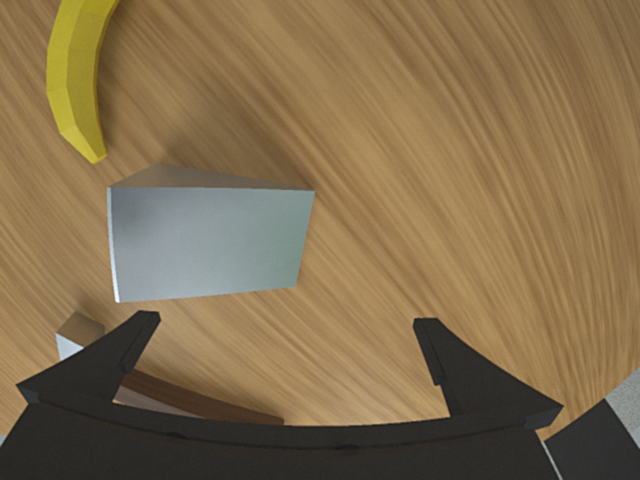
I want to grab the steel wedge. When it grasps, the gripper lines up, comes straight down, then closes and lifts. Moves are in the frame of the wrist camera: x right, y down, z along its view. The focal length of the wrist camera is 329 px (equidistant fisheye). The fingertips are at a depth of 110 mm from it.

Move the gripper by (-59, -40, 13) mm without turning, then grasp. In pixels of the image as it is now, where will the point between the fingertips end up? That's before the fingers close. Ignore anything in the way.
(146, 211)

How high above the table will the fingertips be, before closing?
46 mm

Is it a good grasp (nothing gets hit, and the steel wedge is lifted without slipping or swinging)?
No.

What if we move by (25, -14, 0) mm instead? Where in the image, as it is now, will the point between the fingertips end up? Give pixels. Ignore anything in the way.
(357, 282)

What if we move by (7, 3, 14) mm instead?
(305, 322)

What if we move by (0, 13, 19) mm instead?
(288, 341)

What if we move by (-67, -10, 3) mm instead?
(118, 285)
